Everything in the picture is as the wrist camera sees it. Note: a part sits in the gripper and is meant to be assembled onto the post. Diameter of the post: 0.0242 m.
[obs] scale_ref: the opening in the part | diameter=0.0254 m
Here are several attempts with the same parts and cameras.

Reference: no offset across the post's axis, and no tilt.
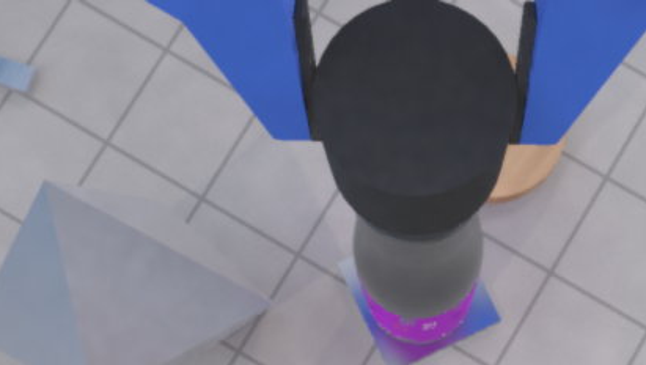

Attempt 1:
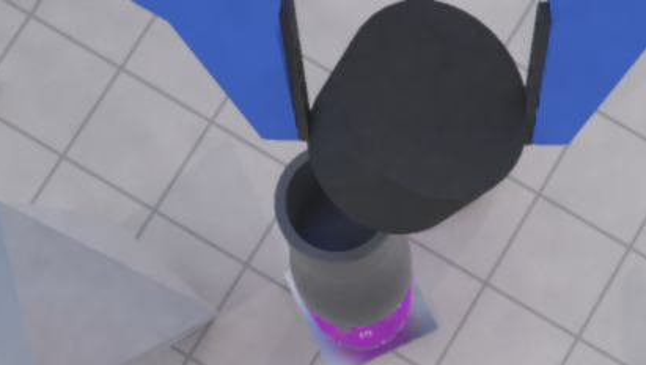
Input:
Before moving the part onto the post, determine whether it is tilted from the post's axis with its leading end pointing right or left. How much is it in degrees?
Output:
Left, 20.3 degrees

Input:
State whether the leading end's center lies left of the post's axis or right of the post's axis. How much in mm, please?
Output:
Right, 10.9 mm

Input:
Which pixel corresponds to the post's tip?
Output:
x=336, y=201

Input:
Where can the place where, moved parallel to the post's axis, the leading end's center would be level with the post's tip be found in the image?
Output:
x=393, y=202

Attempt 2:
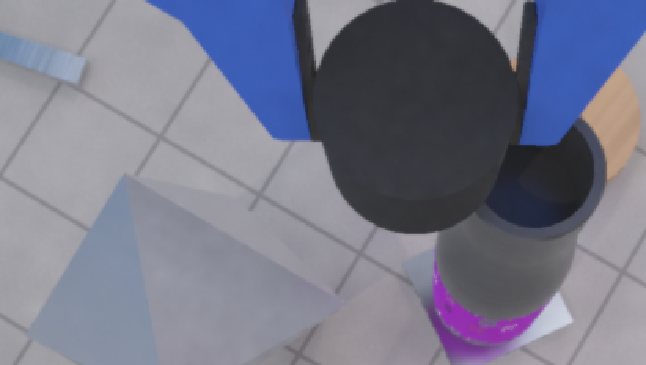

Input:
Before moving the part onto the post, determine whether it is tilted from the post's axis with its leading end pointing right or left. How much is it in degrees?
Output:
Left, 1.4 degrees

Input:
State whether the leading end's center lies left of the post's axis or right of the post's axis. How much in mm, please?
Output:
Left, 19.7 mm

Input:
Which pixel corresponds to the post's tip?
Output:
x=534, y=168

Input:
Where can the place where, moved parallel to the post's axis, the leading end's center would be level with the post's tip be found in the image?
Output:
x=415, y=155

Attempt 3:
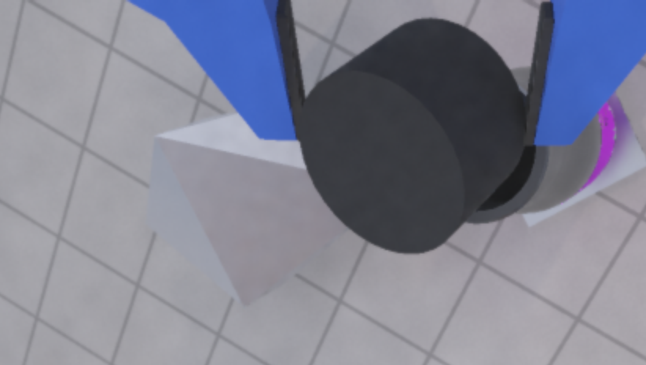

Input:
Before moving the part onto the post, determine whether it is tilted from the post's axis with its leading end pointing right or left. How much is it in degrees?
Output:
Right, 15.9 degrees

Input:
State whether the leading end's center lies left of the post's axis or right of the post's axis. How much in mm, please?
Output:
Left, 3.3 mm

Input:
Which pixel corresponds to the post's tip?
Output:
x=476, y=150

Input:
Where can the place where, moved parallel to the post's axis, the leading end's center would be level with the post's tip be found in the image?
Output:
x=457, y=110

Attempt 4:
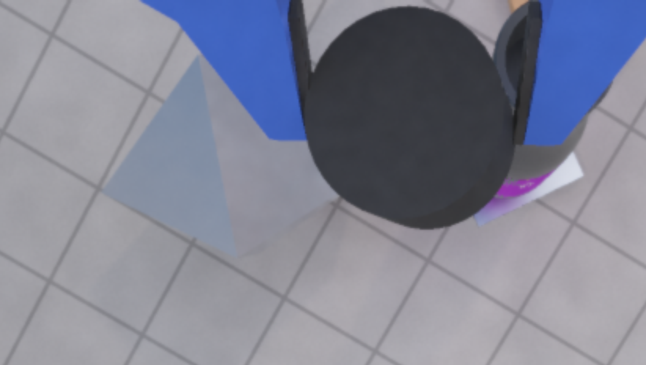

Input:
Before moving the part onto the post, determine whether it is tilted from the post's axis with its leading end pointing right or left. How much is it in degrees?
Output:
Right, 11.2 degrees

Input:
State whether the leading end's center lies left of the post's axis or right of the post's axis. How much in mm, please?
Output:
Left, 24.8 mm

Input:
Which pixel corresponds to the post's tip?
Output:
x=556, y=58

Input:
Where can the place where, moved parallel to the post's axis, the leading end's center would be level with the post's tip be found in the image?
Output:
x=428, y=169

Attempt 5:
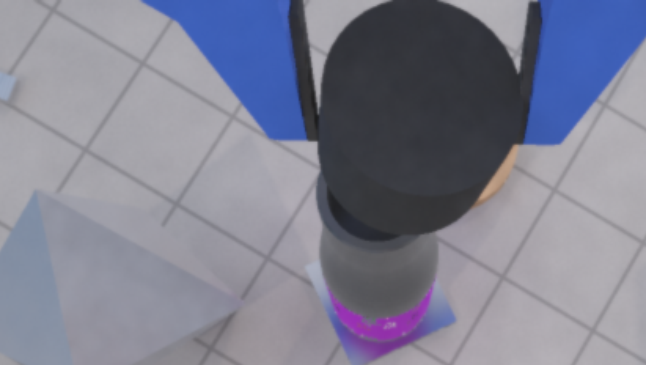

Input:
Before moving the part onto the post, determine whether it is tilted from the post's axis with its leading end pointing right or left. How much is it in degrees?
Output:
Left, 6.5 degrees

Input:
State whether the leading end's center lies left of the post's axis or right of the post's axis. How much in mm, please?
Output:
Right, 5.0 mm

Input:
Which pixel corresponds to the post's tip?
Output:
x=376, y=192

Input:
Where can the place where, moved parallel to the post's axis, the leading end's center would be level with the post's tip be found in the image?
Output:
x=401, y=209
